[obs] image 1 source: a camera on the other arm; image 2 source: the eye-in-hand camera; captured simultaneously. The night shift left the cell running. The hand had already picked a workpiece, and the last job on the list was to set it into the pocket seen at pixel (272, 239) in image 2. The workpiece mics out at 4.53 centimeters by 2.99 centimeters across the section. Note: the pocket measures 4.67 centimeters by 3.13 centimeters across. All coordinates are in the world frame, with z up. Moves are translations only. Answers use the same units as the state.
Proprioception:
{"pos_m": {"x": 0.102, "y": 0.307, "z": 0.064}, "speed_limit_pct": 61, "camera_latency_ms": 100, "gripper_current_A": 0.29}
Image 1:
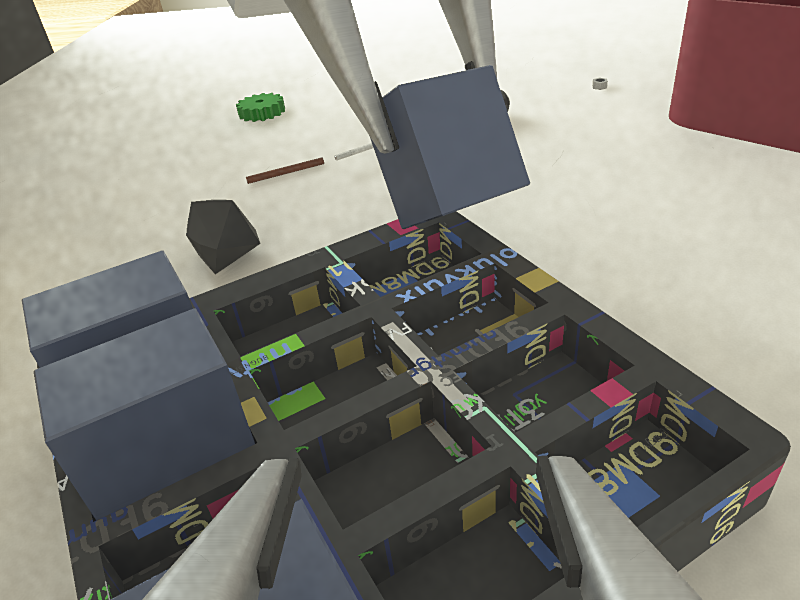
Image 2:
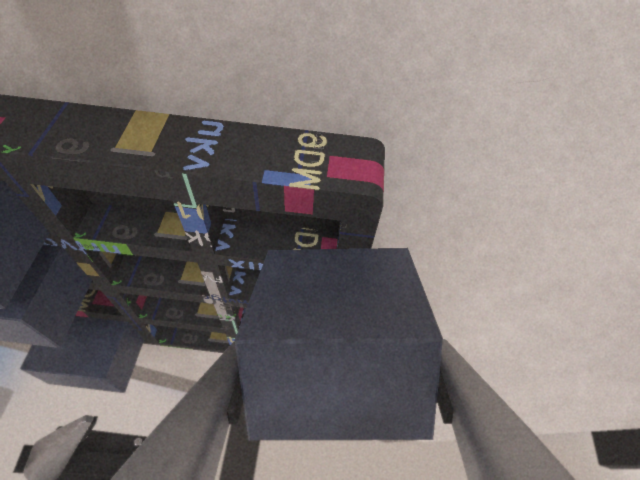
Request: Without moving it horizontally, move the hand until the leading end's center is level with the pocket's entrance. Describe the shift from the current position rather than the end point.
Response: {"x": 0.000, "y": 0.000, "z": -0.015}
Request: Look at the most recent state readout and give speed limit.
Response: 61%
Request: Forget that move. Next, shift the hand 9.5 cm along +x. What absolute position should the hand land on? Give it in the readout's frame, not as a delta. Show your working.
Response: Now at {"x": 0.102, "y": 0.307, "z": 0.064}
Move by {"x": 0.095, "y": 0.000, "z": 0.000}
x: 0.102 + 0.095 = 0.197
y: 0.307 + 0.000 = 0.307
z: 0.064 + 0.000 = 0.064
Final answer: {"x": 0.197, "y": 0.307, "z": 0.064}
